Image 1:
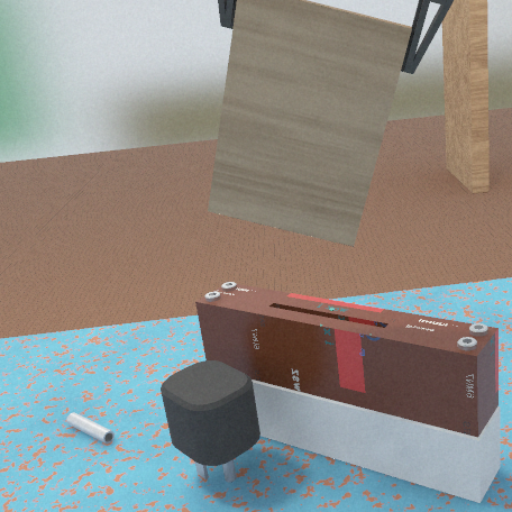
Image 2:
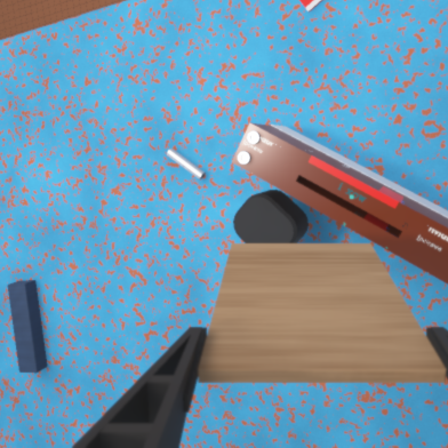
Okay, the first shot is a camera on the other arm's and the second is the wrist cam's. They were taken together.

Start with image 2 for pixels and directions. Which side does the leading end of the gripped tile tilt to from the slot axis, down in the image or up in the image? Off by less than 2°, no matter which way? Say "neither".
Up
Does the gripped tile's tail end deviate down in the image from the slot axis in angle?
Yes
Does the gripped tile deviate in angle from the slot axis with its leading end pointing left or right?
Left
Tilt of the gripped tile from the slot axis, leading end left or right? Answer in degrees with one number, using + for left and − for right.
18
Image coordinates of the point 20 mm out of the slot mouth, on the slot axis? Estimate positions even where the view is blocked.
[339, 211]
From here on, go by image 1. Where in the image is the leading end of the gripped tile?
[281, 227]
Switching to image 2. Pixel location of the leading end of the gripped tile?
[300, 247]
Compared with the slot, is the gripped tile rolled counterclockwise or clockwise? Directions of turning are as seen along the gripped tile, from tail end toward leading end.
Counterclockwise
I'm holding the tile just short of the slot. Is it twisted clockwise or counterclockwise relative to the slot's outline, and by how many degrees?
Counterclockwise, 26 degrees.
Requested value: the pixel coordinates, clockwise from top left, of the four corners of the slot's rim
[298, 174], [402, 231], [398, 238], [295, 181]
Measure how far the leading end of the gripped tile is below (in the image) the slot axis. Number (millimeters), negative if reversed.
11.6
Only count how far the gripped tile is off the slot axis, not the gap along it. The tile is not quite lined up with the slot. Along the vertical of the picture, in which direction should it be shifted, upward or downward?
Upward
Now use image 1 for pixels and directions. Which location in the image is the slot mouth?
[326, 314]
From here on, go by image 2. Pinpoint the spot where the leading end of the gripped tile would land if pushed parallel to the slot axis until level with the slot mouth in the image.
[323, 228]
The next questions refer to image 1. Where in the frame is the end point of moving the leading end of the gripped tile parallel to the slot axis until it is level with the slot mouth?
[294, 329]
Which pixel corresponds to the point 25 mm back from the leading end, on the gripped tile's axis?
[294, 164]
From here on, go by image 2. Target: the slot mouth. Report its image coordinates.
[347, 205]
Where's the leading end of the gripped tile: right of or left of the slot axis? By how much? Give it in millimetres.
Left, 11.4 mm
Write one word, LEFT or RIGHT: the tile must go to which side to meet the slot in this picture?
RIGHT
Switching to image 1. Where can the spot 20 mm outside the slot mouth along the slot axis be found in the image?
[321, 268]
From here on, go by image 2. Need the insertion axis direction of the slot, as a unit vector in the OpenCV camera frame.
[0.31, -0.05, 0.95]
